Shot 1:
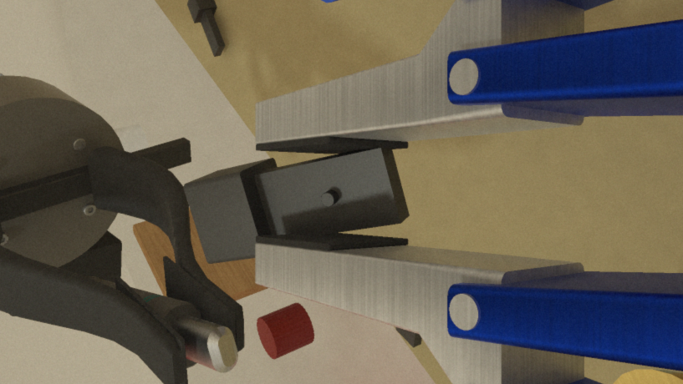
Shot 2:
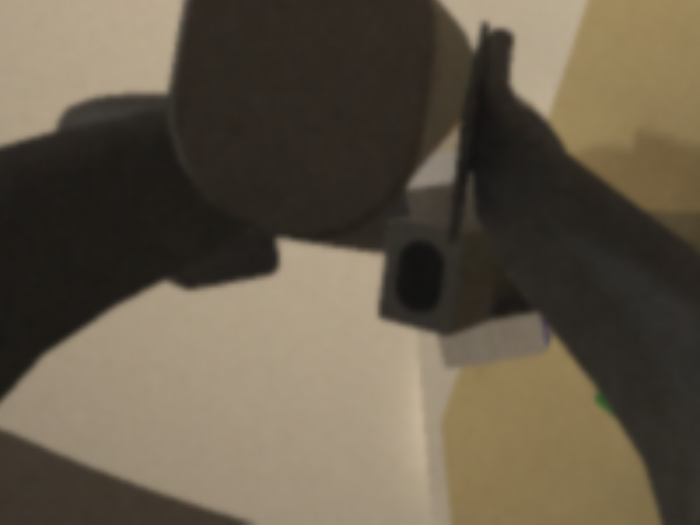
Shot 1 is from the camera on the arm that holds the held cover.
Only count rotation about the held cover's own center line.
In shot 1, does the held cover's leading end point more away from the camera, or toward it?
away
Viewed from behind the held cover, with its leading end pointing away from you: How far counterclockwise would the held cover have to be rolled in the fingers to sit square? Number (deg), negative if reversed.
-16
